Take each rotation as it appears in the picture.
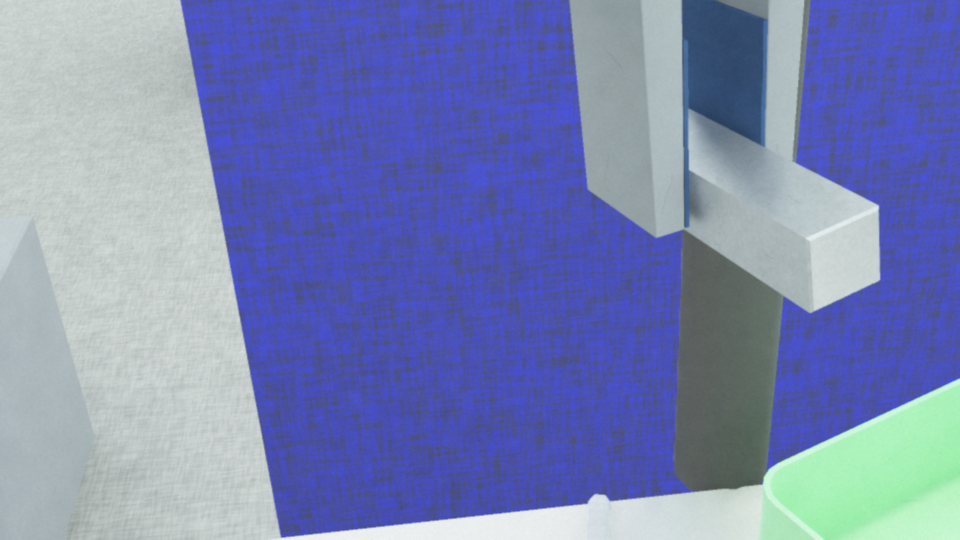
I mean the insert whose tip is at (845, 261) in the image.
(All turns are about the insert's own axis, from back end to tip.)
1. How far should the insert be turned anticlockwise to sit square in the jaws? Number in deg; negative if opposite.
-6
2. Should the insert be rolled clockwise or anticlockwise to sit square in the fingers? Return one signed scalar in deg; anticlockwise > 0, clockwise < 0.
-6
